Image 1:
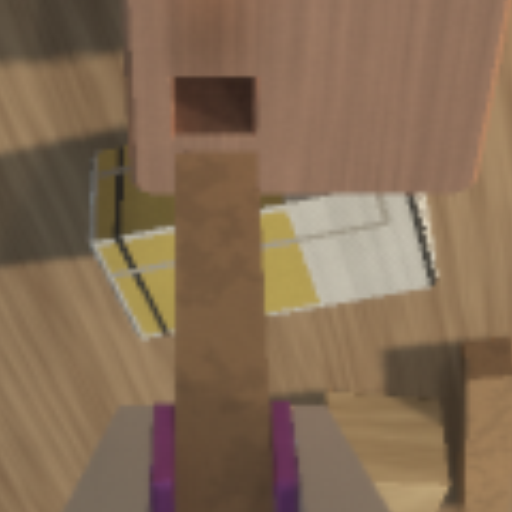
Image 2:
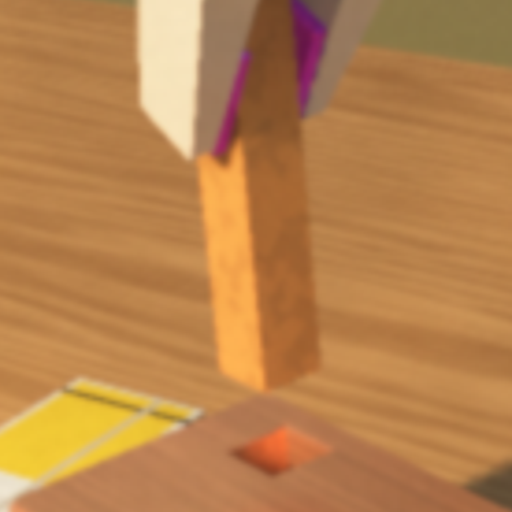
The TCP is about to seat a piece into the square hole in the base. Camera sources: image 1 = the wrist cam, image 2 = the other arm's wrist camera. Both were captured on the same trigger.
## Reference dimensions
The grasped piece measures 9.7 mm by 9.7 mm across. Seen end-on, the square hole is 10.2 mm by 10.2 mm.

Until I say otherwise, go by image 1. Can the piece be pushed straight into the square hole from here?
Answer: Yes. It's lined up and straight, so guide it straight in.
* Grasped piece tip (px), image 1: (215, 178)
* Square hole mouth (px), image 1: (214, 108)
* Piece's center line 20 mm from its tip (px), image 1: (218, 309)
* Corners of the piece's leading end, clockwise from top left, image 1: (174, 150), (257, 150), (255, 205), (175, 206)
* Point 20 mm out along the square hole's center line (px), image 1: (216, 227)
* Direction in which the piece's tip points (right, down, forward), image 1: [-0.01, -0.80, 0.60]
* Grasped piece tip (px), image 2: (271, 371)
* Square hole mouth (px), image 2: (279, 450)
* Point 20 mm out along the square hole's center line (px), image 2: (267, 318)
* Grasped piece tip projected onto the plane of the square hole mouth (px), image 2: (278, 449)
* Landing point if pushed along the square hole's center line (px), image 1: (214, 109)
